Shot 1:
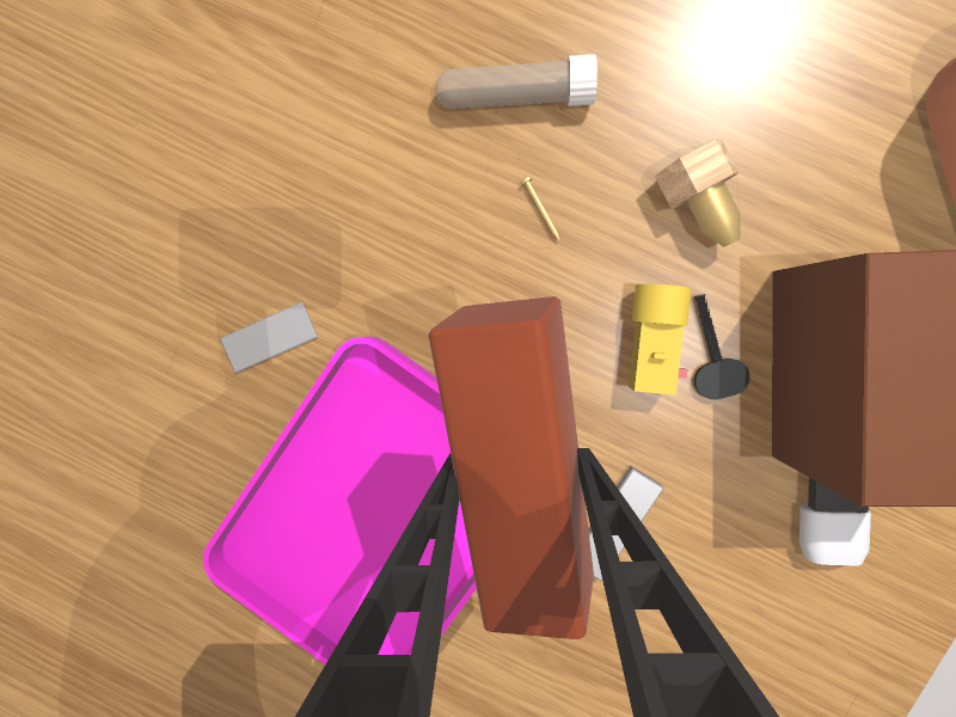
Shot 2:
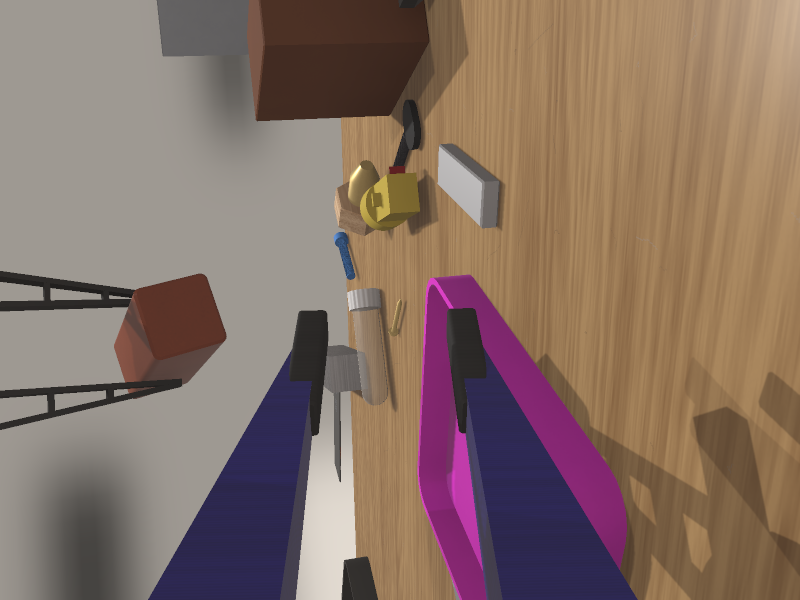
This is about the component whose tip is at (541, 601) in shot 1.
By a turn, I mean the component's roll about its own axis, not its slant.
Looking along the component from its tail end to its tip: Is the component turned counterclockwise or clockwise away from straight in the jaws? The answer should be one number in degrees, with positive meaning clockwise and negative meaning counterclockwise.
13.3
